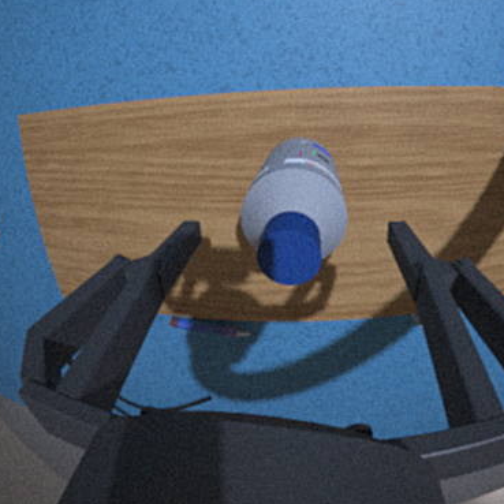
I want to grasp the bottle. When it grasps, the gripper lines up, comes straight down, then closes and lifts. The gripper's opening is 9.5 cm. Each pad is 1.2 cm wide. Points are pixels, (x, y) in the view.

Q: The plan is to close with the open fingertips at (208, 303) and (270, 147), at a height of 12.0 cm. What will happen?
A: The fingers miss it, and close on air.
